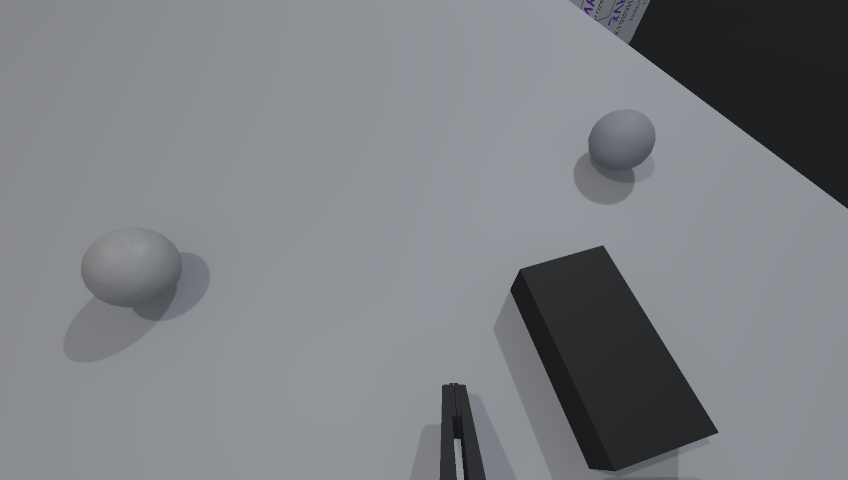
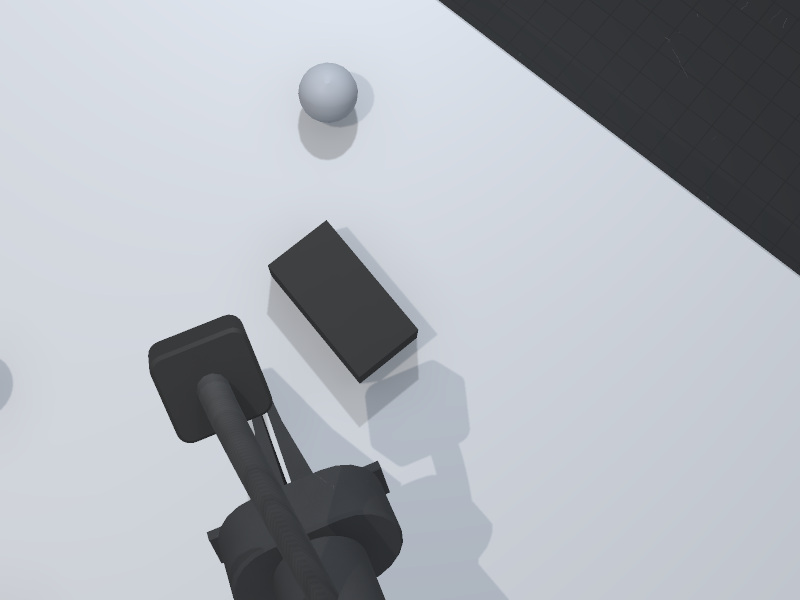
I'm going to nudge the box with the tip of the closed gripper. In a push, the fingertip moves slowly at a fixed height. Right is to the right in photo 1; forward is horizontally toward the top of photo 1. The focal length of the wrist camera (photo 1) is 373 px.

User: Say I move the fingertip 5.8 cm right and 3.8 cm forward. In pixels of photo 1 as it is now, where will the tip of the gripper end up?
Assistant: (571, 309)

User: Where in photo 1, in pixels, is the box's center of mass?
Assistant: (596, 349)

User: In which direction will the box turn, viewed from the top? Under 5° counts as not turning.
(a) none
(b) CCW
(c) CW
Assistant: c

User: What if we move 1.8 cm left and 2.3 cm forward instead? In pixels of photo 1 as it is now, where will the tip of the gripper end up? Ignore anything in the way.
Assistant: (413, 340)
